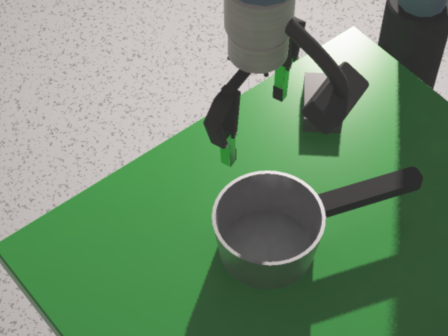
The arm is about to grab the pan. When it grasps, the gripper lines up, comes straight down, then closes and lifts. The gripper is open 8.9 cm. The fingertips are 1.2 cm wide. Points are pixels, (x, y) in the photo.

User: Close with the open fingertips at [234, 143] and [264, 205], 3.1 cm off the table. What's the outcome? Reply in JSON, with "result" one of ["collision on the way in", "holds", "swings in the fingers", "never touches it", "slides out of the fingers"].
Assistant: {"result": "holds"}
